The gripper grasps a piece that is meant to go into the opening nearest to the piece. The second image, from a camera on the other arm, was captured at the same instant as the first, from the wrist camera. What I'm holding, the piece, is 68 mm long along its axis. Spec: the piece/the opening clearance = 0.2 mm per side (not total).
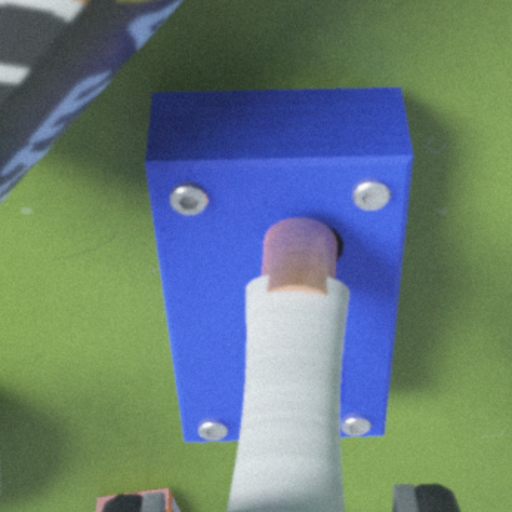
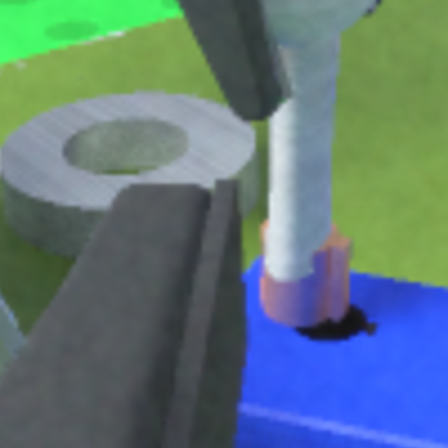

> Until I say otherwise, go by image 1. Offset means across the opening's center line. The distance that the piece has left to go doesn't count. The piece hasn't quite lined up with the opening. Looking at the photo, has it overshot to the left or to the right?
It has overshot to the left.
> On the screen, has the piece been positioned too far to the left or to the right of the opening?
It has been positioned too far to the left.
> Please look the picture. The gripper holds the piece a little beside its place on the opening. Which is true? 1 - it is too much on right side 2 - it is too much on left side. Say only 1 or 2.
2
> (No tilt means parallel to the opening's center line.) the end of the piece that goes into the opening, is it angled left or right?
right
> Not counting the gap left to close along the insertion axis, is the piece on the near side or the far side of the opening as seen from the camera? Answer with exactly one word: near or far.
near
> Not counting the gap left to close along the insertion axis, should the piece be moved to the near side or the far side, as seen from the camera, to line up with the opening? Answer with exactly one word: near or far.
far
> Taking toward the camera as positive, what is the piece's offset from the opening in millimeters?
4.1 mm
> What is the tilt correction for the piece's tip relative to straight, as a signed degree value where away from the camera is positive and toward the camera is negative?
+4°
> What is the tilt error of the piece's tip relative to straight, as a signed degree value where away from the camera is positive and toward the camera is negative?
-4°
